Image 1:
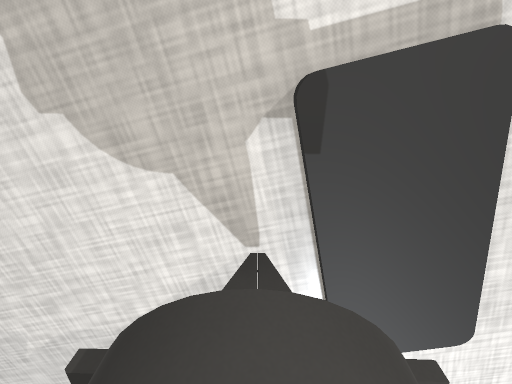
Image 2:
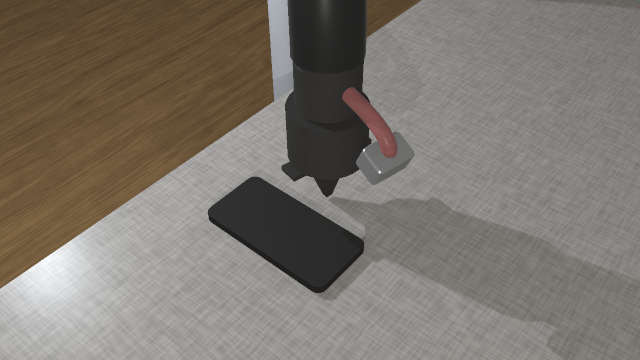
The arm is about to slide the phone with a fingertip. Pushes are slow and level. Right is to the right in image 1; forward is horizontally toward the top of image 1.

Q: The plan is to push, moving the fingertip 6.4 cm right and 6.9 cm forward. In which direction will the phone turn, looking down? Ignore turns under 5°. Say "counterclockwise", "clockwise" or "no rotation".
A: clockwise

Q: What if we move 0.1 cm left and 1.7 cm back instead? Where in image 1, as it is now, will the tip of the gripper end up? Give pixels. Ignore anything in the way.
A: (255, 285)
